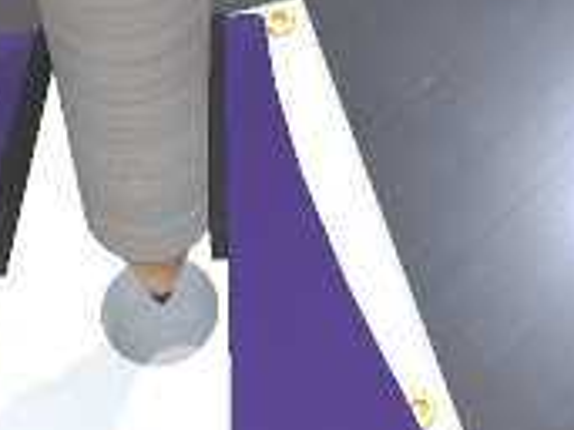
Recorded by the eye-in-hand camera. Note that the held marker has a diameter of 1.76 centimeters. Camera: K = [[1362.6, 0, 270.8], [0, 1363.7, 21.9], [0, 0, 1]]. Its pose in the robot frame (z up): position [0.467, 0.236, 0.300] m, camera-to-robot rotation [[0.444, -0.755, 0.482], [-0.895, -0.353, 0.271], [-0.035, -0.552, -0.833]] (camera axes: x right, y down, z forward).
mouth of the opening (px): (159, 309)
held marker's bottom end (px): (161, 299)
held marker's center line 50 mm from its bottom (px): (141, 132)
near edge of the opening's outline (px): (174, 364)
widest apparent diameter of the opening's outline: 120 px
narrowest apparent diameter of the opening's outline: 110 px
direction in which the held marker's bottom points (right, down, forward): [-0.02, 0.57, 0.82]
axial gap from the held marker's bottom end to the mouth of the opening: 2 mm
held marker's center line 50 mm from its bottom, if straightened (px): (119, 140)
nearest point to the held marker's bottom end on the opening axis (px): (158, 305)
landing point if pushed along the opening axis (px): (162, 303)

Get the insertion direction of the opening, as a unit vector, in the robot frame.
[0.00, 0.00, -1.00]

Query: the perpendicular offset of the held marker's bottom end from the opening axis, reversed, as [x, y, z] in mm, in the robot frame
[-1.0, 0.0, 0.0]

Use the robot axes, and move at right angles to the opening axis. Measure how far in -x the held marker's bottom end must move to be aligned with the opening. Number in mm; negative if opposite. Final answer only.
1

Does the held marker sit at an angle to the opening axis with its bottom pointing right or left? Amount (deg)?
left, 3 degrees
